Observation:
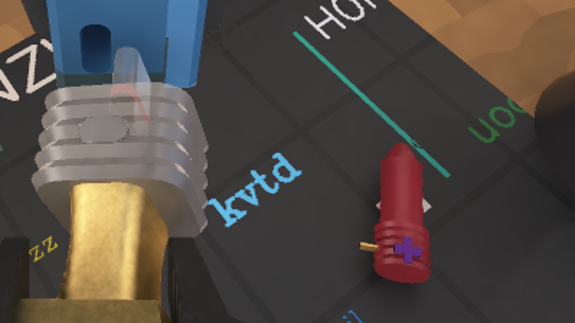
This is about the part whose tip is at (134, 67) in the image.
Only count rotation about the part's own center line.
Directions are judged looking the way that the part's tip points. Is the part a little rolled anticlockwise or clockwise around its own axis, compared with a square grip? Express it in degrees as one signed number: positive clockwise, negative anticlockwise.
-14
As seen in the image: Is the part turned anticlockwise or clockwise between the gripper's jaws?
anticlockwise
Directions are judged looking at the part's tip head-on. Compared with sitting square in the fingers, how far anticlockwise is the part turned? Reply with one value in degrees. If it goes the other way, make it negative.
-14
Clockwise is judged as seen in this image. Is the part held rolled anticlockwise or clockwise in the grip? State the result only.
anticlockwise
